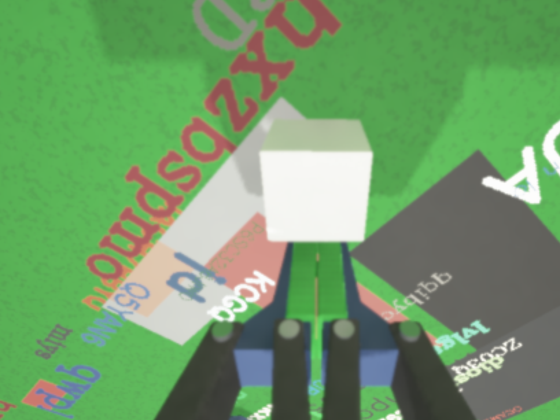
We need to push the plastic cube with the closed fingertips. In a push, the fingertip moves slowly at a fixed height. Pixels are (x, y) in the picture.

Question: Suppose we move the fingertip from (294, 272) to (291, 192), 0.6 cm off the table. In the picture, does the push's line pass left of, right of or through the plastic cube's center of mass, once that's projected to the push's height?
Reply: Left of it

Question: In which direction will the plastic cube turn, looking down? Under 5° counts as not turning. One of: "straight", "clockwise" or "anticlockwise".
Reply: clockwise
